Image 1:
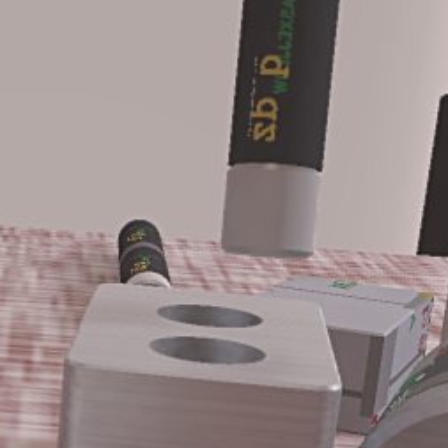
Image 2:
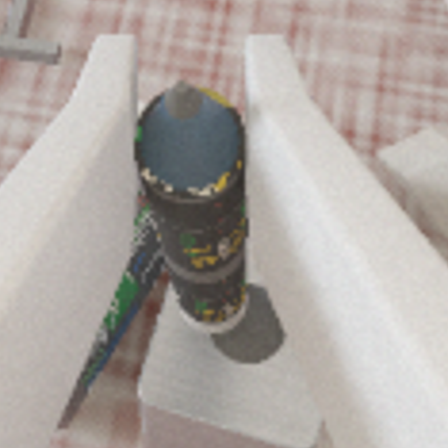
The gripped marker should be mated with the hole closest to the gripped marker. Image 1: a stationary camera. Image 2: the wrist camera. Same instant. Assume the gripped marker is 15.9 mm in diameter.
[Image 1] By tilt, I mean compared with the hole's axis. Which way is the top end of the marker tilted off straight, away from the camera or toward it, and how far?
Away from the camera, 11 degrees
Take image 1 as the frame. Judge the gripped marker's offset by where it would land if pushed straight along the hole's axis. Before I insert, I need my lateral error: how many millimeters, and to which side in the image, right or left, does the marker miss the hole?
8.4 mm, right
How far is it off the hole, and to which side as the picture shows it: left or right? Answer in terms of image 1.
8.4 mm to the right
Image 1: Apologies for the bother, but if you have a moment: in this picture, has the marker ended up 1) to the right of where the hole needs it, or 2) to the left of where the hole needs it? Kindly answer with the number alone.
1
